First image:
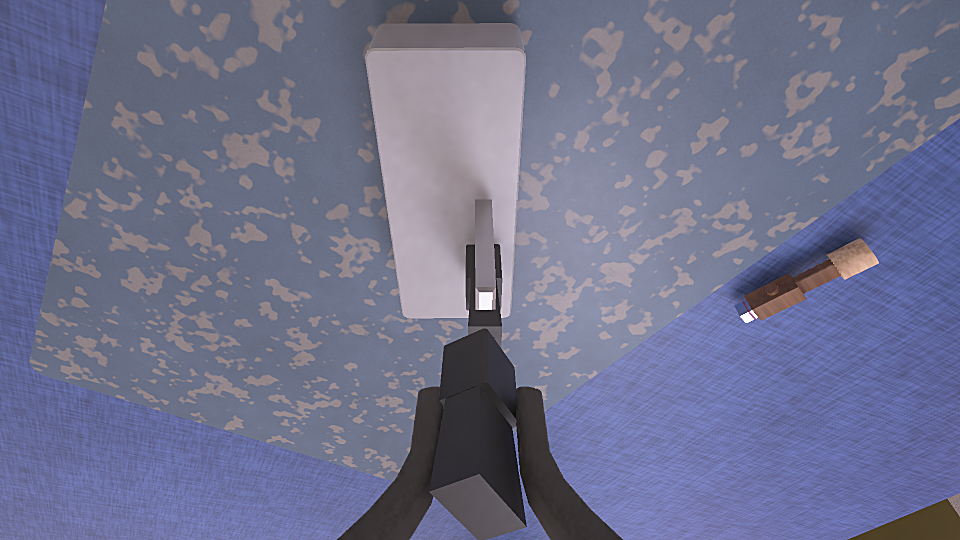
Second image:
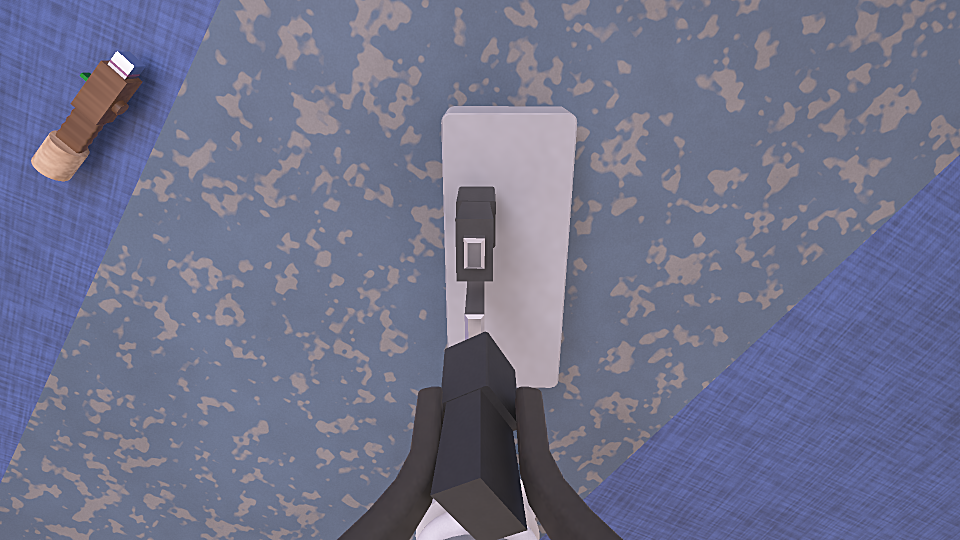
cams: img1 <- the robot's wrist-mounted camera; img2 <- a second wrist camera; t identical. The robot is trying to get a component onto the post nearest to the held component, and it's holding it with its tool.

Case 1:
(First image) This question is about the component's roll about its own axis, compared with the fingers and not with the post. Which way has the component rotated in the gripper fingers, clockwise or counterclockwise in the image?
Counterclockwise
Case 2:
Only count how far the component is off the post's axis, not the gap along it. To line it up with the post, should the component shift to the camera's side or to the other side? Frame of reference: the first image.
the camera's side
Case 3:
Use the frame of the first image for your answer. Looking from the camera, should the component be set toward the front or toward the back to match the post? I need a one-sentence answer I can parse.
It should be set toward the front.
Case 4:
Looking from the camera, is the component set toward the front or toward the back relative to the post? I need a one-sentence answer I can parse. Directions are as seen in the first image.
It is set toward the back.
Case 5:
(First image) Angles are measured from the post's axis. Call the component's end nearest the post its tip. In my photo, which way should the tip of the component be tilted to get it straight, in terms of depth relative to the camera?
Toward the camera
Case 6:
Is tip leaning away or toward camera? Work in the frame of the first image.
away
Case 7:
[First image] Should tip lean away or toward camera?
toward
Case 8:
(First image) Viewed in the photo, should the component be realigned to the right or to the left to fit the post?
Right
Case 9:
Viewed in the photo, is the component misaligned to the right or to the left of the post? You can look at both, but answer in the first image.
Left
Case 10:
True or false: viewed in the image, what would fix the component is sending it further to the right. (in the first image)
True
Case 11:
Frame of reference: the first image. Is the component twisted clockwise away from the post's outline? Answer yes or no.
No
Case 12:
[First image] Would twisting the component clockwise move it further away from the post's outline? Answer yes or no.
No
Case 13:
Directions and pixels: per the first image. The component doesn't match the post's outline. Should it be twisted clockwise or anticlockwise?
clockwise
